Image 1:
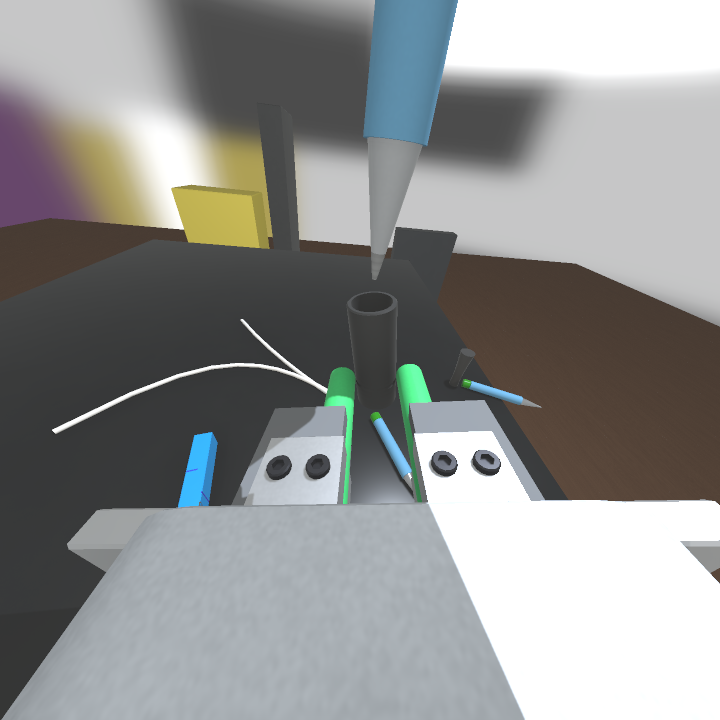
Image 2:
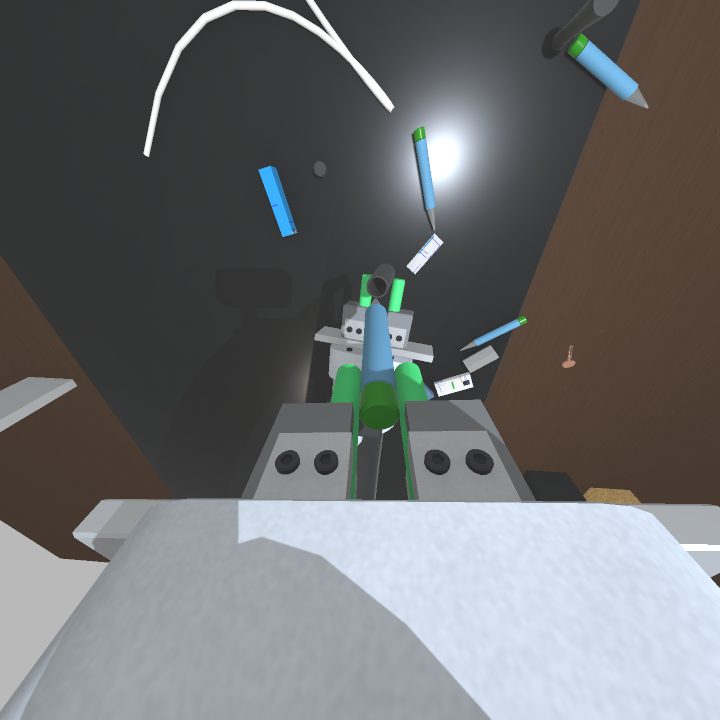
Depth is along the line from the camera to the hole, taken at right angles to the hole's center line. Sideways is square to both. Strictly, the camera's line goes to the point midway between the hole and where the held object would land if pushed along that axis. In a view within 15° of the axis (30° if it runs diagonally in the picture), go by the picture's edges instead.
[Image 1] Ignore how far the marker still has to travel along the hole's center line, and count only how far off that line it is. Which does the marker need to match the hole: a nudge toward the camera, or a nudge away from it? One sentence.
It needs a nudge away from the camera.
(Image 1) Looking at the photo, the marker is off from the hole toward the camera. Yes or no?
Yes
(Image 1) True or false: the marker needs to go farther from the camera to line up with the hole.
True
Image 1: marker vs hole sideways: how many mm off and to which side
1.0 mm, right
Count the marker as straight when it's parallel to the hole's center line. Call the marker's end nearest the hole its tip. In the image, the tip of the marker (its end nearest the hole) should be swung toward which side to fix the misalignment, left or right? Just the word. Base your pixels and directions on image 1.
right
